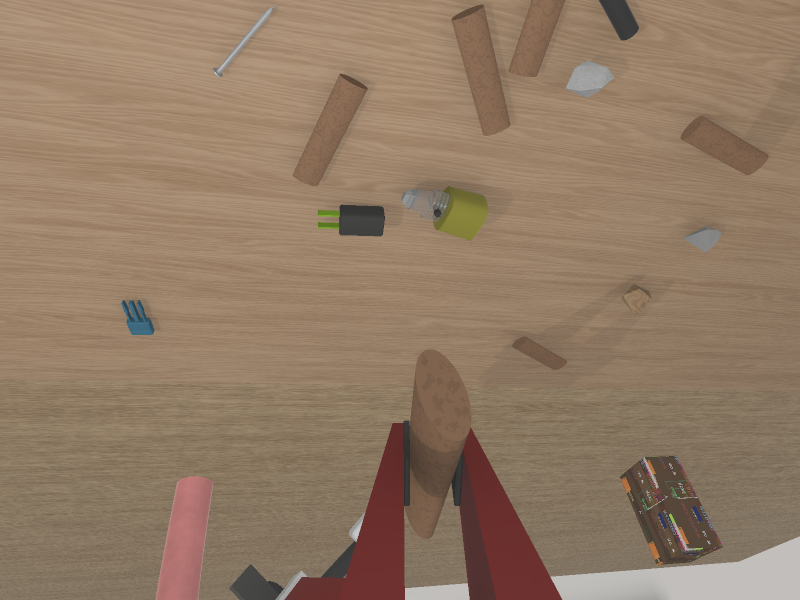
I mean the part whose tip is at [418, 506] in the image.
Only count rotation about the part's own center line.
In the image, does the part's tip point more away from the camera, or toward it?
away
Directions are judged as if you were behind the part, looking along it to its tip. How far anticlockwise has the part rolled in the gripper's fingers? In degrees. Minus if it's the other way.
15.5
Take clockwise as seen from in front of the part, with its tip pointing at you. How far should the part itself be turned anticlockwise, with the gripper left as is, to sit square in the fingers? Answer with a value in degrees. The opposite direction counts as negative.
15.5
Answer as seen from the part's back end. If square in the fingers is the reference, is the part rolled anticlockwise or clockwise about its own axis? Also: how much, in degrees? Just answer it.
15.5° anticlockwise
